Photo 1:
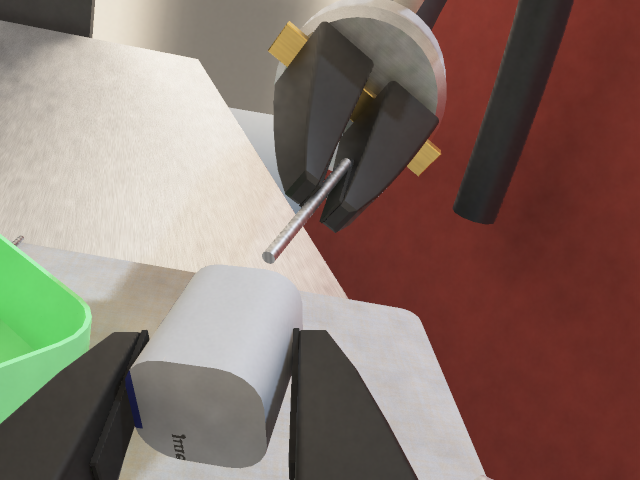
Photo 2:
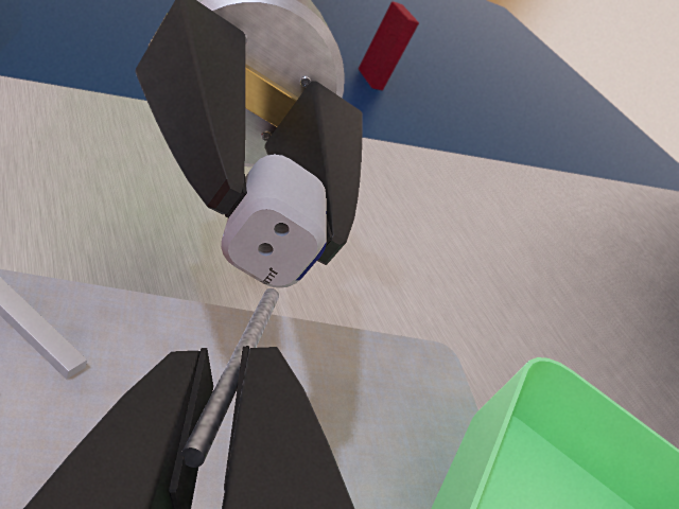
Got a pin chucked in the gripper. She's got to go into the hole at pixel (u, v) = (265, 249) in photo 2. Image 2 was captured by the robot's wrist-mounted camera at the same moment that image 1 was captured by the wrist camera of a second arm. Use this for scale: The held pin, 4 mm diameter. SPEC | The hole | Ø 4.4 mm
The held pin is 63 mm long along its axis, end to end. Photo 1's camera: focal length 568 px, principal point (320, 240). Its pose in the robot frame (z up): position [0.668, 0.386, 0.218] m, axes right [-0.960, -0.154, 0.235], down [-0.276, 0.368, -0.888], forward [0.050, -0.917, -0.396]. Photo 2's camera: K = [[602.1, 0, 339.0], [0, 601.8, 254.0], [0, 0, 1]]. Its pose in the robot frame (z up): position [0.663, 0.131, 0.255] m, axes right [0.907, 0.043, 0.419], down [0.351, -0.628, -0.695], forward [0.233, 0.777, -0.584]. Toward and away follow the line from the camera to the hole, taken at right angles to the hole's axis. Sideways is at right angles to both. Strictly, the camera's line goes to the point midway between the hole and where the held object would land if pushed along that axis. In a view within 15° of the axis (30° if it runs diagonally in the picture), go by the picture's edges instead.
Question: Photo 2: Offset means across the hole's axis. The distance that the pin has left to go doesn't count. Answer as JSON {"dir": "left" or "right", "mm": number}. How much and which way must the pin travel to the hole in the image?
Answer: {"dir": "left", "mm": 3.5}
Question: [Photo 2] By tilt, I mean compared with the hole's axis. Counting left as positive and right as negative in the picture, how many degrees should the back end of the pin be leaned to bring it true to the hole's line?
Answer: -9°
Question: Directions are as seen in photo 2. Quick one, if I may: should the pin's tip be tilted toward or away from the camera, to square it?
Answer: Toward
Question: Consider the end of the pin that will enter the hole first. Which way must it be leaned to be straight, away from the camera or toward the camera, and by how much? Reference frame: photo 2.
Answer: Toward the camera, 8°
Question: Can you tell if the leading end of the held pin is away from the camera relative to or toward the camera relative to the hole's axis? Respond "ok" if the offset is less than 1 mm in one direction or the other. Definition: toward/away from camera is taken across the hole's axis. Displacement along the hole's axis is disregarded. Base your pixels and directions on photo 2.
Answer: ok
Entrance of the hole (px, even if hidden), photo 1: (256, 312)
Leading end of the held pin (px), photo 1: (268, 257)
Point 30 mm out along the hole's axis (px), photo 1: (285, 249)
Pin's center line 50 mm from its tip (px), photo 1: (333, 178)
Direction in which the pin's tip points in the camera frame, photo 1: [-0.38, 0.52, -0.77]
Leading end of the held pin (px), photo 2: (271, 295)
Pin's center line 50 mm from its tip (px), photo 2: (215, 410)
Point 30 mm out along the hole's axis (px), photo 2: (255, 310)
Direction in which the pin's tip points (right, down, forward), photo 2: [0.10, -0.36, 0.93]
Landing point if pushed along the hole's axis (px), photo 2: (277, 251)
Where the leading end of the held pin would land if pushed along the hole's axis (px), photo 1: (244, 306)
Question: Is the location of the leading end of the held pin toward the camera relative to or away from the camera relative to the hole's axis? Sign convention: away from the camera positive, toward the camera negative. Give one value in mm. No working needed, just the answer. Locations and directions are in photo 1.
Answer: -0.2
